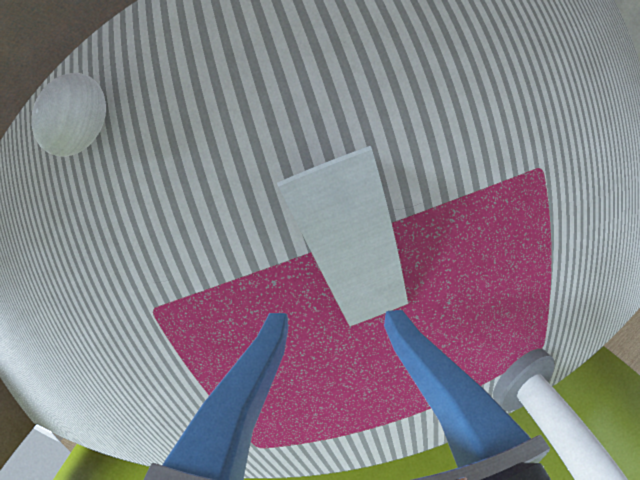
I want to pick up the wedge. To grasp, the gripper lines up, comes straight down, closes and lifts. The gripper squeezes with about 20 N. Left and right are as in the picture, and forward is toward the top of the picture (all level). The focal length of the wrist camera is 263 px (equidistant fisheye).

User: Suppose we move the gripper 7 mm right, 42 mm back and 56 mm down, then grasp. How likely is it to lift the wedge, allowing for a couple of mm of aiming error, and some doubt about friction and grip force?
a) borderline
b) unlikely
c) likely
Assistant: b
